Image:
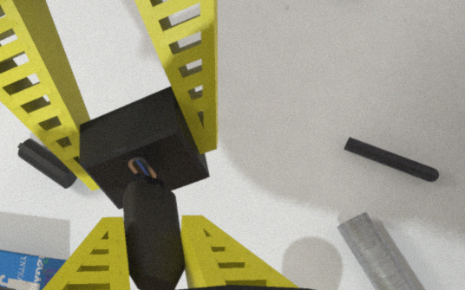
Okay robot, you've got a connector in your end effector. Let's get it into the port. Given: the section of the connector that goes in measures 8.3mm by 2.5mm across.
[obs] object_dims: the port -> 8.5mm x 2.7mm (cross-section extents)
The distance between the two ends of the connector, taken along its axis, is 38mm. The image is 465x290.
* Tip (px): (148, 179)
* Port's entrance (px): (142, 170)
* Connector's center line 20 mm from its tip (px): (152, 229)
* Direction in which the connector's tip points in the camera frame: [0.03, -0.54, 0.84]
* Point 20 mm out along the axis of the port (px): (149, 233)
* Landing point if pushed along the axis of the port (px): (147, 173)
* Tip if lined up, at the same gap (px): (143, 176)
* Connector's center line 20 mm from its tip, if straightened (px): (155, 244)
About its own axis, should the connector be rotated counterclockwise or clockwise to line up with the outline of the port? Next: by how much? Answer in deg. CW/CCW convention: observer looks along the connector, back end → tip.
40.6° clockwise
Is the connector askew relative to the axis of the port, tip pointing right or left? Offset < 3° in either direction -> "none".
none
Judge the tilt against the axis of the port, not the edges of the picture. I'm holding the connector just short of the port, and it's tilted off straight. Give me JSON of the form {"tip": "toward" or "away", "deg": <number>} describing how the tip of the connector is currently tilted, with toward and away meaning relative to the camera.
{"tip": "away", "deg": 14.7}
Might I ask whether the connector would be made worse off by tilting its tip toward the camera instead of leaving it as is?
No
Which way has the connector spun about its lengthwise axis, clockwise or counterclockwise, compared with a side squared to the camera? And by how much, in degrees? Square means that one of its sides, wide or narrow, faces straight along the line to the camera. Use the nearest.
26.5° clockwise
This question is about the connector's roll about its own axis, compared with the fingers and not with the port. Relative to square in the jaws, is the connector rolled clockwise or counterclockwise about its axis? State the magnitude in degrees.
21.8° clockwise
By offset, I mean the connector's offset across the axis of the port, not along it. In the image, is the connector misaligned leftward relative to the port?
No
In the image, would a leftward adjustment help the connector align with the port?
Yes
